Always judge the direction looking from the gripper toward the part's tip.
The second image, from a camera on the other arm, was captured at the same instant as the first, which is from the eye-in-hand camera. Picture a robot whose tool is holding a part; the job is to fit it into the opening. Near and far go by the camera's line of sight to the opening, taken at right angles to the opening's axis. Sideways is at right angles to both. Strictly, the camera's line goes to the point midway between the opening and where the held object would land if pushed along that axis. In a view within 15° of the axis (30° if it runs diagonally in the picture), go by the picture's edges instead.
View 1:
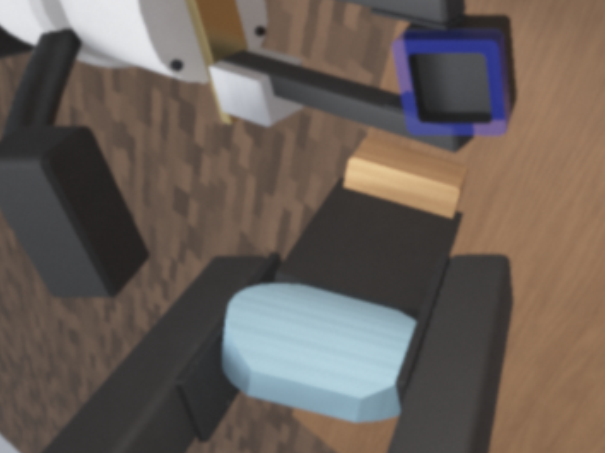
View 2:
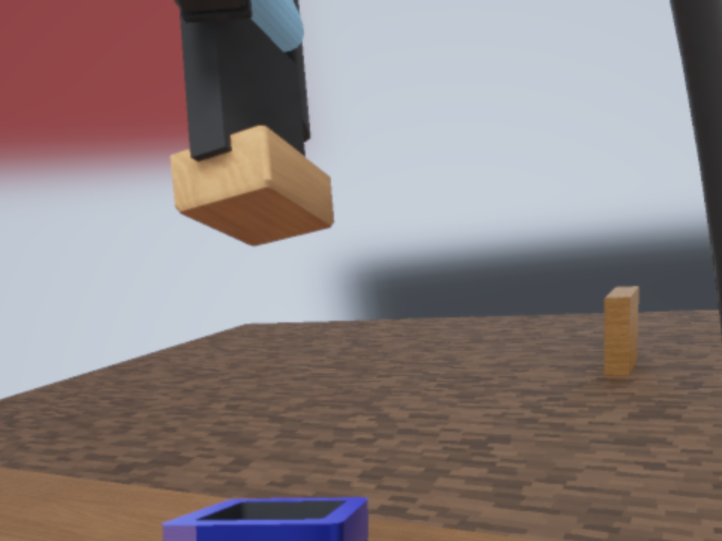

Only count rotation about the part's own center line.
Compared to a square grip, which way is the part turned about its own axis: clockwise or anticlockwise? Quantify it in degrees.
Clockwise, 20°
